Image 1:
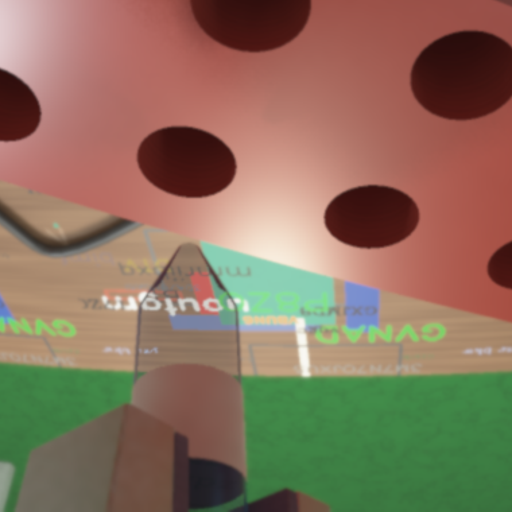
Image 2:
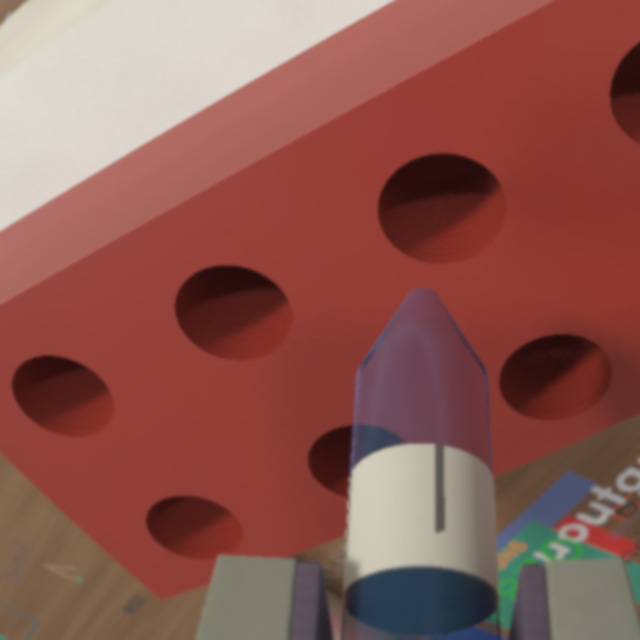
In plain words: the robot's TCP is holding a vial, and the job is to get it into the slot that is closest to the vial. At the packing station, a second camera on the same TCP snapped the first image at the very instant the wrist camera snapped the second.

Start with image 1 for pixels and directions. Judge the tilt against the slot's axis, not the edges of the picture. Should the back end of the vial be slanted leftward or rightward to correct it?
It should be slanted leftward.

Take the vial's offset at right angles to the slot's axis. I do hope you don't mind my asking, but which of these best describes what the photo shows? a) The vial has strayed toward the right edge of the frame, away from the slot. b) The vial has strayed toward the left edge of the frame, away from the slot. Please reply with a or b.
a

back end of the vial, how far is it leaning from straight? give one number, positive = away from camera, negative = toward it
-7°

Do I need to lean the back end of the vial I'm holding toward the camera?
No.

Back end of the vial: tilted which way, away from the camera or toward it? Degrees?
Toward the camera, 7°
